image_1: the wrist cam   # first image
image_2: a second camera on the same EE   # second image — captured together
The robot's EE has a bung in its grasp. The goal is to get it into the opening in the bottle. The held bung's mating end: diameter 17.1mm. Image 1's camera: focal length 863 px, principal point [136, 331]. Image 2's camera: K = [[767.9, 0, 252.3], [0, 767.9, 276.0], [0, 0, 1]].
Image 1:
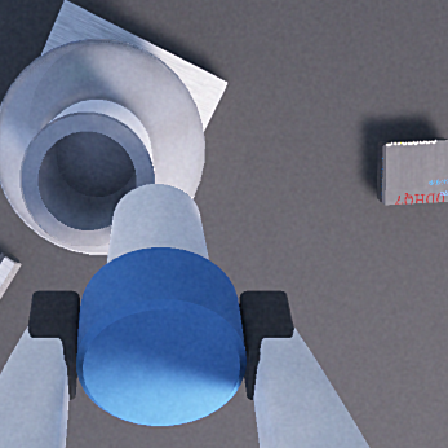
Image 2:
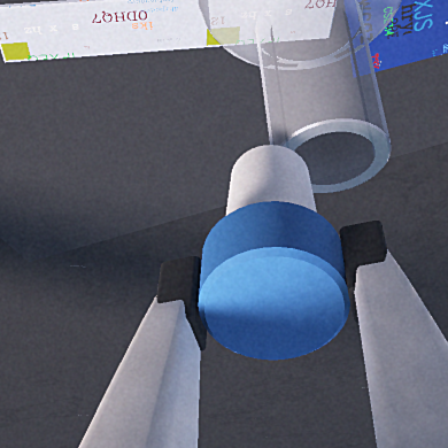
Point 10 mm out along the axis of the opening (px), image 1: [83, 190]
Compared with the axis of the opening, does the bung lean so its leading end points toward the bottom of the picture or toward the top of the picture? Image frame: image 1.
Up
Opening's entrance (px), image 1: [87, 181]
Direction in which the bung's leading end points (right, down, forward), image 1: [0.00, -0.64, 0.77]
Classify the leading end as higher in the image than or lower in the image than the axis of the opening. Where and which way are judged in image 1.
Lower
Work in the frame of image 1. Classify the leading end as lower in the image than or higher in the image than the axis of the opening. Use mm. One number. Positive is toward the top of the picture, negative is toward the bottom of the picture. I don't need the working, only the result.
-6.1
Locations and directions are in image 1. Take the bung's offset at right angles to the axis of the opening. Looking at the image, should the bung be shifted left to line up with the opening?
Yes
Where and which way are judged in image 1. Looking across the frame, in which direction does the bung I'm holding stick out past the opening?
To the right.
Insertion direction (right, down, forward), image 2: [-0.09, -0.87, 0.48]
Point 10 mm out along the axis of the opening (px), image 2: [339, 200]
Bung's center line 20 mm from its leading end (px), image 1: [158, 292]
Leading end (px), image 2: [270, 179]
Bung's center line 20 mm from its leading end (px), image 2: [272, 241]
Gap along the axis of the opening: 5.9 mm
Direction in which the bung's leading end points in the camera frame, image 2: [0.00, -0.64, 0.77]
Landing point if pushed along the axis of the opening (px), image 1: [155, 215]
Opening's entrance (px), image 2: [332, 159]
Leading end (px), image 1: [156, 222]
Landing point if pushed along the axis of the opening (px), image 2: [267, 154]
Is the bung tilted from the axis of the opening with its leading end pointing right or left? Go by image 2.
Right
